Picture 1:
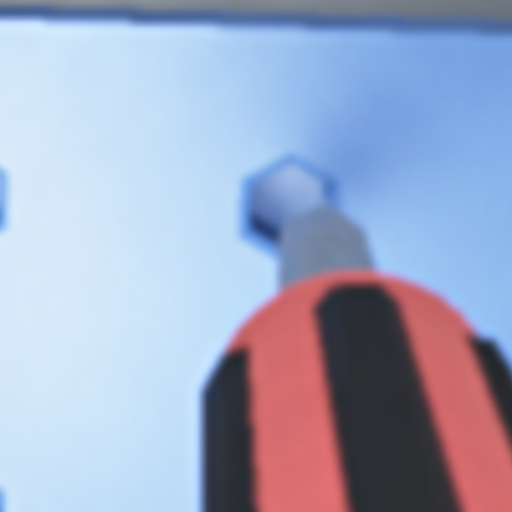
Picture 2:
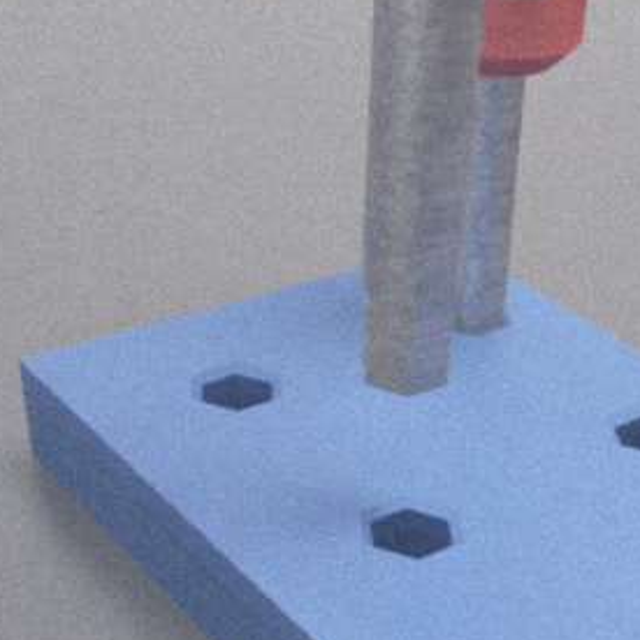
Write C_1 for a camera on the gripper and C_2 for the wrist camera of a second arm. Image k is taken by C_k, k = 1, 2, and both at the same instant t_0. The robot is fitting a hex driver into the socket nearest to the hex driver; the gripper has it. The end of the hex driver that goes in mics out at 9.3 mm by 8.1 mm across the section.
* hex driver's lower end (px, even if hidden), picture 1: (320, 247)
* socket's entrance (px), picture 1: (288, 210)
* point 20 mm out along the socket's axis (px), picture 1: (296, 254)
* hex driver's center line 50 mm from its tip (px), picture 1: (355, 420)
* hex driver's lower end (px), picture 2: (403, 377)
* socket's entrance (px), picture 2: (411, 525)
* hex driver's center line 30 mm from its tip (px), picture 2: (424, 67)
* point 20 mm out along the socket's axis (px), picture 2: (420, 355)
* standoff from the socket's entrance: 16.4 mm
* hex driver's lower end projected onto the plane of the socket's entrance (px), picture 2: (398, 513)
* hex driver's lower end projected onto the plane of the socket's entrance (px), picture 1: (313, 211)
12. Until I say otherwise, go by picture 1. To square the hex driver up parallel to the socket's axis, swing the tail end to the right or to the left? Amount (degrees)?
0°
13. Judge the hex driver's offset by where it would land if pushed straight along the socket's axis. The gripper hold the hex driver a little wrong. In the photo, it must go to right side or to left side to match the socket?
Left side
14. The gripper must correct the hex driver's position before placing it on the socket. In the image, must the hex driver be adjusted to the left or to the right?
To the left
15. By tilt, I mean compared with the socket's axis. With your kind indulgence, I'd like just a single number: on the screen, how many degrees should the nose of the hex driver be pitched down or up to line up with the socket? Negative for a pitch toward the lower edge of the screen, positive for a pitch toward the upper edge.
-2°
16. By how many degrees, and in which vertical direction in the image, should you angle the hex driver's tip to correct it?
2° down
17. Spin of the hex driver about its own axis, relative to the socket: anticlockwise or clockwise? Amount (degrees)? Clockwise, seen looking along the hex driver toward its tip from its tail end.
clockwise, 2°
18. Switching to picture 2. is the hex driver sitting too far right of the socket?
no
